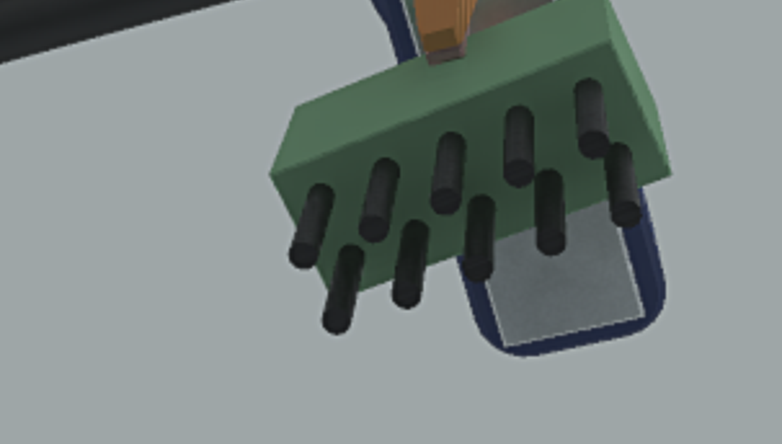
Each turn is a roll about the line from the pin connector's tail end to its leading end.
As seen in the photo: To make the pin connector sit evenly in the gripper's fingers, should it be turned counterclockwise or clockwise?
Clockwise
